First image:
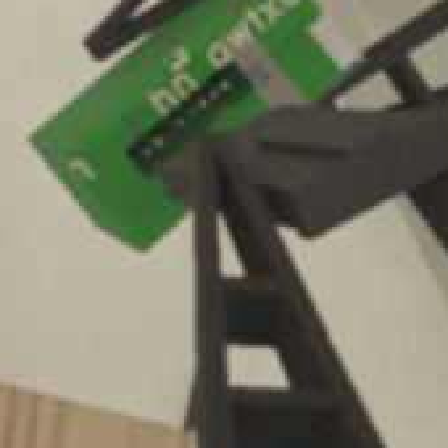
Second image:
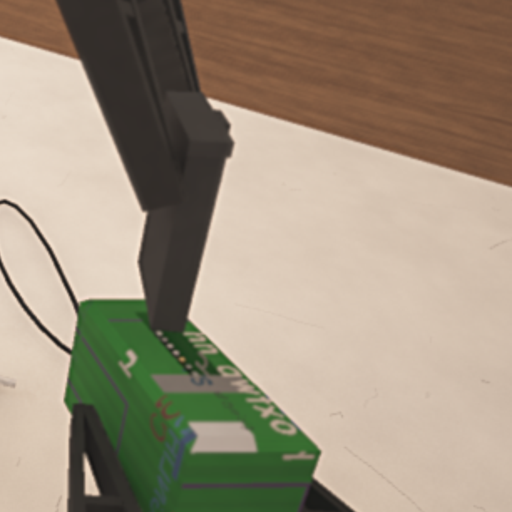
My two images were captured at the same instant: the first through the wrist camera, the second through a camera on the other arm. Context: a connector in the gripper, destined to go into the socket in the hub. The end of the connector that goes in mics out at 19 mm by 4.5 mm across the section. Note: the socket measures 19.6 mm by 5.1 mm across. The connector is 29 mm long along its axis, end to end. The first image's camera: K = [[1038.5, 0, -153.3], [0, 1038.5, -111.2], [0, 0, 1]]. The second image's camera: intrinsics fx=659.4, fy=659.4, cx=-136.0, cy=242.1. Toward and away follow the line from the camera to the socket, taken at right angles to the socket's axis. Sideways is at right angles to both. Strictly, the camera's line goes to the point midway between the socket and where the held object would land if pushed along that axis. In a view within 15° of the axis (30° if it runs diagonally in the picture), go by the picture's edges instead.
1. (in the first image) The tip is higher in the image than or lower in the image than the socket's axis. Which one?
Lower

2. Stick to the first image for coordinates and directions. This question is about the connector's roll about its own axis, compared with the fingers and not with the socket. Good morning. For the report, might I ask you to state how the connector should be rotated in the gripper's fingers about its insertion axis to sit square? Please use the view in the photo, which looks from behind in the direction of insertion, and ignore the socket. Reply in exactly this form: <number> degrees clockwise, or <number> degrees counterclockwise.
24 degrees clockwise

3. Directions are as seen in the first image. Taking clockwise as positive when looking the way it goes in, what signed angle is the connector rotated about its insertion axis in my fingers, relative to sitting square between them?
-24°

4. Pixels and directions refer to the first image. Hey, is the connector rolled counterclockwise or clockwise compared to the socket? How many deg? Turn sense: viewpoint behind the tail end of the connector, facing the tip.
Clockwise, 16 degrees

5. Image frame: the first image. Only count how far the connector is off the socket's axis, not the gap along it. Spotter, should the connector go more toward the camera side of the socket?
Yes

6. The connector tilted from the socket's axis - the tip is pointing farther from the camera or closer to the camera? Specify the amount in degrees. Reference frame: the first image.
Closer, 8 degrees

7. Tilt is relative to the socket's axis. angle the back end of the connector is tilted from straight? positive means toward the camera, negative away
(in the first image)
-8°

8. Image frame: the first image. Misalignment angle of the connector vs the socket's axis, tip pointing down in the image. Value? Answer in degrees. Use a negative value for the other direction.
+3

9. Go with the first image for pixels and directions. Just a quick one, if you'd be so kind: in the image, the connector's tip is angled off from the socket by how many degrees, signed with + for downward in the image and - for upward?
+3°
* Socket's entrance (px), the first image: (190, 118)
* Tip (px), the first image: (223, 151)
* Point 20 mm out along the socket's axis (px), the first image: (256, 129)
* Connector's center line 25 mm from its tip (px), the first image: (355, 168)
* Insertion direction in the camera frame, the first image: [-0.05, 0.15, 0.99]
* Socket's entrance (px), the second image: (175, 341)
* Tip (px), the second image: (158, 295)
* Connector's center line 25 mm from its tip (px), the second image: (190, 145)
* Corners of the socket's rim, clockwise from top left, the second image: (134, 311), (162, 311), (224, 375), (190, 375)
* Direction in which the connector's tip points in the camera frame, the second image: [0.04, 0.87, 0.49]
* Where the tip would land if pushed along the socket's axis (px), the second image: (149, 337)
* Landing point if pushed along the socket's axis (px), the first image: (201, 146)
